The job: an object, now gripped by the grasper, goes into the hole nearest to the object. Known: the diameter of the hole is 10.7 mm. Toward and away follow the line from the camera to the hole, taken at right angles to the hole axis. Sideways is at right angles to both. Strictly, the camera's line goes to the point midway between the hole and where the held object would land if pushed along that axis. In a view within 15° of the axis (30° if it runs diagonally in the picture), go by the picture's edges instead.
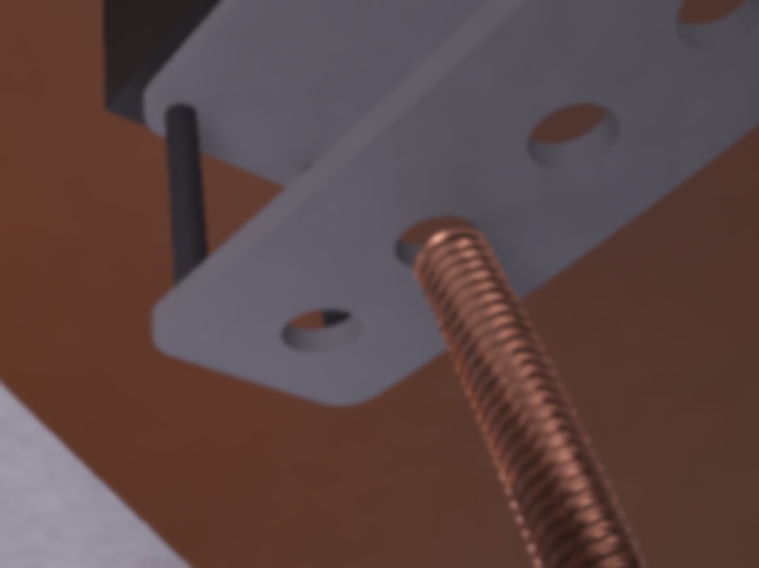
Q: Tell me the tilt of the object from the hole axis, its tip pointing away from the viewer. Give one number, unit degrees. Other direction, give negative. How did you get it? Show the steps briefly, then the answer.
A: If it were straight, the object would be seen about 56° from end-on
It's seen about 46° from end-on
Its back end leans 56 - 46 = 10° toward the viewer, so its tip points away from the viewer
=> +10
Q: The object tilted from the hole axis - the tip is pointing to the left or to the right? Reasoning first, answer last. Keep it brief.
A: Tip at (451, 256)
30 mm back along its center line: (540, 448)
If it were straight, that would be at (494, 489)
The difference has a component of 51.5 px to the right
At about 9.44 px/mm, that's 51.5 / 9.44 = 5.5 mm
Its back end leans asin(5.5 / 30) = 11° that way, so its tip points to the left
=> Left
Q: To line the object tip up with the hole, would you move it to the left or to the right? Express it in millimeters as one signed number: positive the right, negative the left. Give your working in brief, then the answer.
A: Tip at (451, 256), hole at (438, 243)
Gap along the axis ≈ 1.3 mm
Pushed straight in, it lands at (449, 247)
Its miss has a component of 9.8 px to the right
Scale that way ≈ 8.22 px/mm
Offset = 9.8 / 8.22 = 1.2 mm
=> -1.2
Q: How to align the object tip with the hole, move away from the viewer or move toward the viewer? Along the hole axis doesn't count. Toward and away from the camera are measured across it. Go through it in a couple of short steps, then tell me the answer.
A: Tip at (451, 256), hole at (438, 243)
Gap along the axis ≈ 1.3 mm
Pushed straight in, it lands at (449, 247)
Its miss has a component of 6.5 px away from the viewer
Scale that way ≈ 4.78 px/mm
Offset = 6.5 / 4.78 = 1.4 mm
=> Toward
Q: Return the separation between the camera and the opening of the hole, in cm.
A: 14.1 cm
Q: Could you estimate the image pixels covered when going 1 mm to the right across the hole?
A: 8.3
